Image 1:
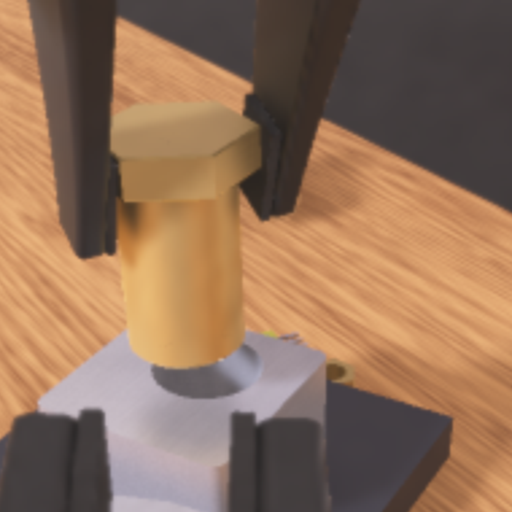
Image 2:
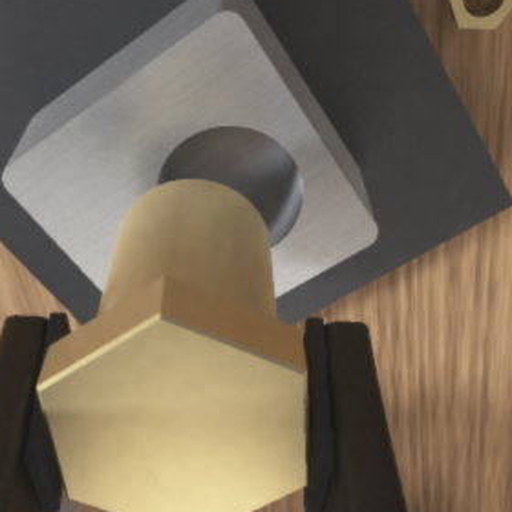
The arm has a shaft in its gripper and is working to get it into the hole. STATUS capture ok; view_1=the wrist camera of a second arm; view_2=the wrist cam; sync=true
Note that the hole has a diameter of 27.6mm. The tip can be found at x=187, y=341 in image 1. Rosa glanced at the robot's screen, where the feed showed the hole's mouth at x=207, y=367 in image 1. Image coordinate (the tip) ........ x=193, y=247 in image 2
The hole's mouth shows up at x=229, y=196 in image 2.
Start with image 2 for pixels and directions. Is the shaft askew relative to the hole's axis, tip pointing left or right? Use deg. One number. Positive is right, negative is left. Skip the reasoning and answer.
0
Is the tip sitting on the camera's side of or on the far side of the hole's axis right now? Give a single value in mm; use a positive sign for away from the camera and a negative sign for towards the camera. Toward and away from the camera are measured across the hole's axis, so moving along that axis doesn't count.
4.5
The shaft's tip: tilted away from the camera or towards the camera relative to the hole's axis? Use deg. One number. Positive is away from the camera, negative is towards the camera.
2
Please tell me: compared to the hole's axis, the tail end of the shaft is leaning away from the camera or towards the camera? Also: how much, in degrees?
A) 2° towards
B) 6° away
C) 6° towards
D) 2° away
A
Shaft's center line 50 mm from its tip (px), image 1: x=171, y=135
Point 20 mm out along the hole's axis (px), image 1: x=203, y=296
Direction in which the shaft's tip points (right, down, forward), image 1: [0.05, 0.81, 0.58]
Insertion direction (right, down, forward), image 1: [0.04, 0.79, 0.61]
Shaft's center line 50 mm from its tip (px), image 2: x=179, y=431
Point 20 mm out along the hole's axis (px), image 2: x=229, y=250
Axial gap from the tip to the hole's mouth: 11.6 mm
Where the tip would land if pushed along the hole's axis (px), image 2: x=196, y=217
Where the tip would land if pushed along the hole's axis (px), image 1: x=189, y=382
